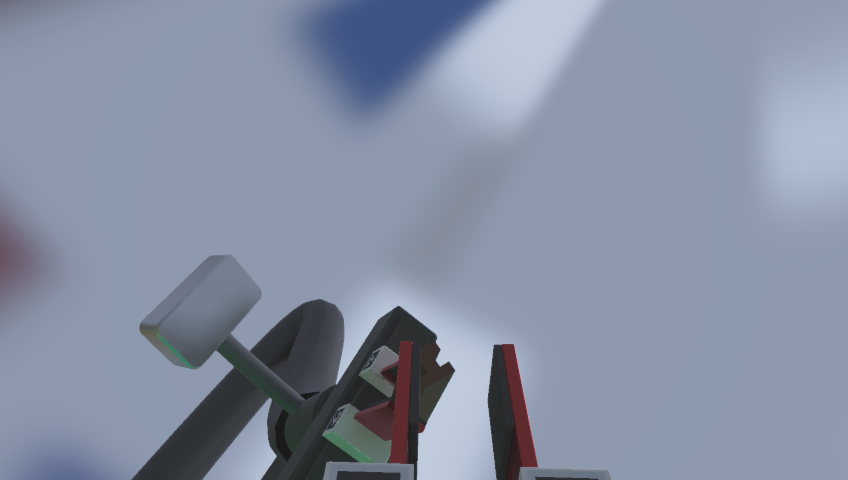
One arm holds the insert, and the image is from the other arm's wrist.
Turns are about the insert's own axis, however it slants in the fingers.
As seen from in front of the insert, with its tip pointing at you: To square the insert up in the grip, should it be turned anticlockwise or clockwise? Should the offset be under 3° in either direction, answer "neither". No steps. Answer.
anticlockwise
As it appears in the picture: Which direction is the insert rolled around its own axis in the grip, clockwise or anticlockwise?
clockwise
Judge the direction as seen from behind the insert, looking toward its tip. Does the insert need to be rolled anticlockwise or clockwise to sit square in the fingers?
clockwise
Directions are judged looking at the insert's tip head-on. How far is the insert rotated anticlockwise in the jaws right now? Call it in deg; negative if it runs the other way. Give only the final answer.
-30
